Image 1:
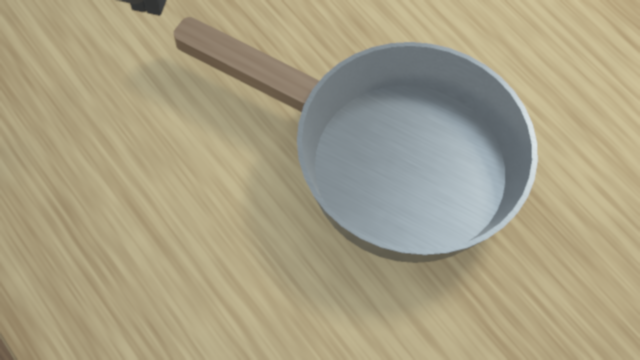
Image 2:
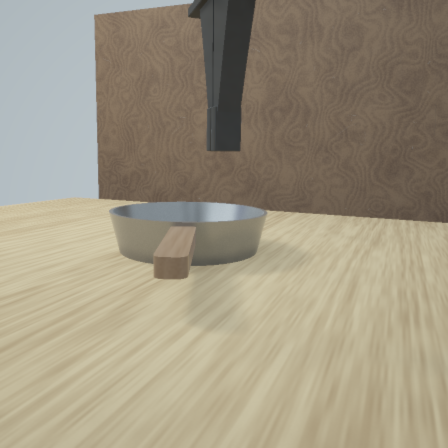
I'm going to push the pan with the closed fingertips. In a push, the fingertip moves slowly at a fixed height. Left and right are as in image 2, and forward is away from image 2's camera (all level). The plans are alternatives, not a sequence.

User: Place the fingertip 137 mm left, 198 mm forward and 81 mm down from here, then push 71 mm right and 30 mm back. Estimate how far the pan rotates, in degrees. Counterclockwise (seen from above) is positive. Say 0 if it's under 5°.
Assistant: 16

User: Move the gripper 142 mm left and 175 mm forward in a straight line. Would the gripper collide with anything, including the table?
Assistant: No.

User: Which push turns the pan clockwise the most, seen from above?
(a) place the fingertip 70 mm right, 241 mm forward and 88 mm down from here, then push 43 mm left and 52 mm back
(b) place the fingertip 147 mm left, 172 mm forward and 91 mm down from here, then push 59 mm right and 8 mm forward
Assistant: (a)

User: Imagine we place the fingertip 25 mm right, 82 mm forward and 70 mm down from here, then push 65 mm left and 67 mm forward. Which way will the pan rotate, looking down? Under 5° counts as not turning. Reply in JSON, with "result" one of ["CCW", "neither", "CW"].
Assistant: {"result": "CW"}

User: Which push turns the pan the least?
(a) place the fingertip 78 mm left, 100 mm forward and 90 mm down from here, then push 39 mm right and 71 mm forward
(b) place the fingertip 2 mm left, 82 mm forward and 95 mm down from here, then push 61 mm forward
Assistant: (a)

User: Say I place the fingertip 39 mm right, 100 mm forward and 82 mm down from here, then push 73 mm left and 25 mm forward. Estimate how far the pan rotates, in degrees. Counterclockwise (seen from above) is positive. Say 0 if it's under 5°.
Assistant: -22

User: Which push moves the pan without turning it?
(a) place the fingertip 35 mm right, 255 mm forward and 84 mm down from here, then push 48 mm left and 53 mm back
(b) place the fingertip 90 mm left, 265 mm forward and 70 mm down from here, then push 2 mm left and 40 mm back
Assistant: (a)

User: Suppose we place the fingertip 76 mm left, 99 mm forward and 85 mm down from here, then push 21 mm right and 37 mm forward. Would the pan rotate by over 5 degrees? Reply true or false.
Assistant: false

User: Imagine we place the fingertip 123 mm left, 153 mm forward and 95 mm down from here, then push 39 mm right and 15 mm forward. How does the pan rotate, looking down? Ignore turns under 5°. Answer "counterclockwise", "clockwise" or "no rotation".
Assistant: no rotation
